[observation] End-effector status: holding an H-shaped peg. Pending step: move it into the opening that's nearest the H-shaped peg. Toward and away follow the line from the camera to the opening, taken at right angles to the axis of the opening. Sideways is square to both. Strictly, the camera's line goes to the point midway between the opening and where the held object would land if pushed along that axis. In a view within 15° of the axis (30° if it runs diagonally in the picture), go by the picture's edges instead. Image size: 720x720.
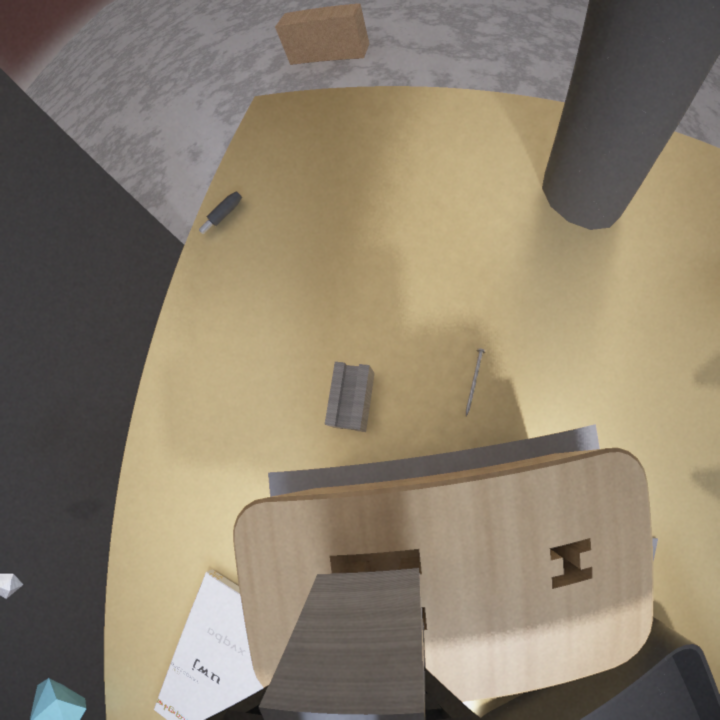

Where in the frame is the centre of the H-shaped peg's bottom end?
(372, 611)
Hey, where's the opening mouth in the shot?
(378, 594)
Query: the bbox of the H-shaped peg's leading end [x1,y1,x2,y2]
[320, 569, 424, 645]
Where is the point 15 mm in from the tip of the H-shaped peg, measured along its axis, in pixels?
(364, 664)
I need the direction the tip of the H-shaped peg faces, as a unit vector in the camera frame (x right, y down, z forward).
[0.12, 0.00, 0.99]
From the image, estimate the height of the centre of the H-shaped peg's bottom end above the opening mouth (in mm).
7.9
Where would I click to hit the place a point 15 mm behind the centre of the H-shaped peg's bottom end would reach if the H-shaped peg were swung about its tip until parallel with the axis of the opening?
(358, 644)
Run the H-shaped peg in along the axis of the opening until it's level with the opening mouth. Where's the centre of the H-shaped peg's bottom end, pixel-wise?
(378, 597)
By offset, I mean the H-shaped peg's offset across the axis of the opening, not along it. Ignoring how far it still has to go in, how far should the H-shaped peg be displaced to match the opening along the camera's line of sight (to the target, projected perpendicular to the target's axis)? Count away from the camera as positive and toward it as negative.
-0.7 mm
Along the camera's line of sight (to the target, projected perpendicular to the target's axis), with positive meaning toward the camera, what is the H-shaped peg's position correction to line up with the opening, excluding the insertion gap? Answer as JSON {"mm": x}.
{"mm": 0.7}
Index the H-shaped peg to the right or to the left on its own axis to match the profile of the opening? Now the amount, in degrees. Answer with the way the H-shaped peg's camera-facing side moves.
1° left
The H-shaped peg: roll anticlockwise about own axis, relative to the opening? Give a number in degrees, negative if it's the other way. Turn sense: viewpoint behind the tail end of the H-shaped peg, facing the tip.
-1
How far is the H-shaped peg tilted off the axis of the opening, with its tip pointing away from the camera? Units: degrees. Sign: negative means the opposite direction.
-14
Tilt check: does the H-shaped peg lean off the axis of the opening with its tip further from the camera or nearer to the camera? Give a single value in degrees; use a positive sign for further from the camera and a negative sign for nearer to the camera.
-14
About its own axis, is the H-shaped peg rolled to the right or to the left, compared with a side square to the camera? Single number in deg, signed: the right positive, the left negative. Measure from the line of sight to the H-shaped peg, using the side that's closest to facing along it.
-13
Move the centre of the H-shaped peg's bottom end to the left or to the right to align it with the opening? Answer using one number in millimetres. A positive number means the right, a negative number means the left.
-0.4
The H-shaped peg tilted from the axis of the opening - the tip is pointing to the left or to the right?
Left
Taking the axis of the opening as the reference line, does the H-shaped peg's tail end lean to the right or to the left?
Right
